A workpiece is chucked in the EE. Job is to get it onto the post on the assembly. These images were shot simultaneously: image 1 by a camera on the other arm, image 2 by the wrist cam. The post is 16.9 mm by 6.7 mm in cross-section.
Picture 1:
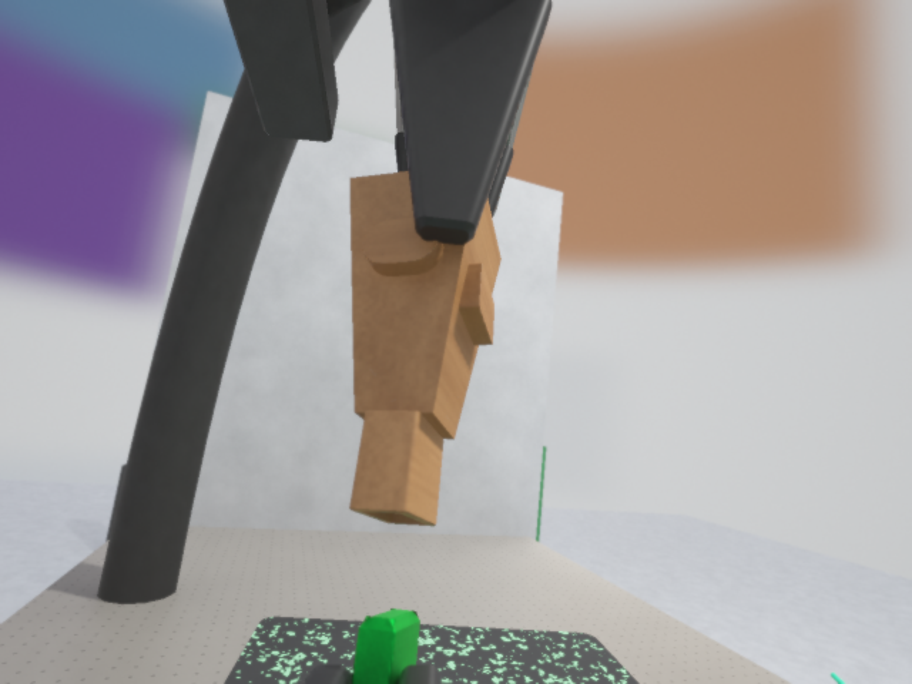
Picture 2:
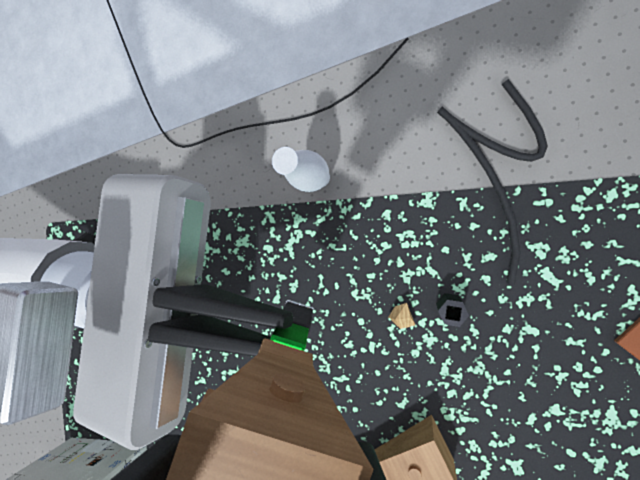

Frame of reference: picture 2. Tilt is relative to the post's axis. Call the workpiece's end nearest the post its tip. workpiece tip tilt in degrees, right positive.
-2.9

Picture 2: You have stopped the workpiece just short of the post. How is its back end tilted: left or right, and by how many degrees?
Right, 2.9°

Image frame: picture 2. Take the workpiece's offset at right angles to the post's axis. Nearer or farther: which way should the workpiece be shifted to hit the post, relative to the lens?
Farther

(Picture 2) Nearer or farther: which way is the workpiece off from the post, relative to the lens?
Nearer

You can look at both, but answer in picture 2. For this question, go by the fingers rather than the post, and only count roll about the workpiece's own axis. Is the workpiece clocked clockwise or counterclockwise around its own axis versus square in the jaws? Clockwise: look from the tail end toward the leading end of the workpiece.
Clockwise
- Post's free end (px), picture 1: x=393, y=613
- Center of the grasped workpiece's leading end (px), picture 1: x=395, y=518
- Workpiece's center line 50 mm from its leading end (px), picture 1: x=422, y=304
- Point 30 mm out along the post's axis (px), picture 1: x=411, y=450
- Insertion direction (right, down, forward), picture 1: [-0.08, 0.92, -0.39]
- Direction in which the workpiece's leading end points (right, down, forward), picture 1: [-0.08, 0.89, -0.44]
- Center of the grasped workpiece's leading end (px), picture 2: x=284, y=358
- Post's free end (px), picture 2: x=286, y=347
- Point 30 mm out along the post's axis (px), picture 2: x=277, y=377
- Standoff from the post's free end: 0.0164 m
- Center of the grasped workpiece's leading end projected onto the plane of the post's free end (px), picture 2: x=288, y=344
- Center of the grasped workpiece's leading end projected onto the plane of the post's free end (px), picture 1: x=384, y=611

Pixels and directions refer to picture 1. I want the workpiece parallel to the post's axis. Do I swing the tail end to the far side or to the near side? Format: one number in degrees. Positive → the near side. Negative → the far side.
3.0
